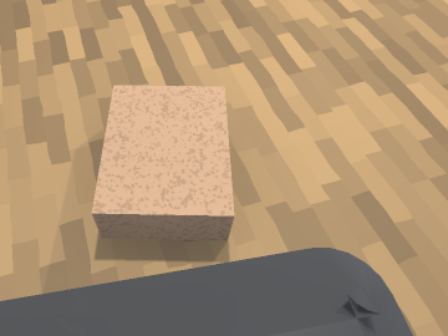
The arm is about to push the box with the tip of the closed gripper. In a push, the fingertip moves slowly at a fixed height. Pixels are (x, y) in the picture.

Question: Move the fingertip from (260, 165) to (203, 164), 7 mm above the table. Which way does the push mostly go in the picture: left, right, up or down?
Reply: left

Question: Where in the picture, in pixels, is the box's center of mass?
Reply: (167, 157)

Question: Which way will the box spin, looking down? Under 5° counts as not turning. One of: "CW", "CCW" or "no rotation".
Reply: no rotation
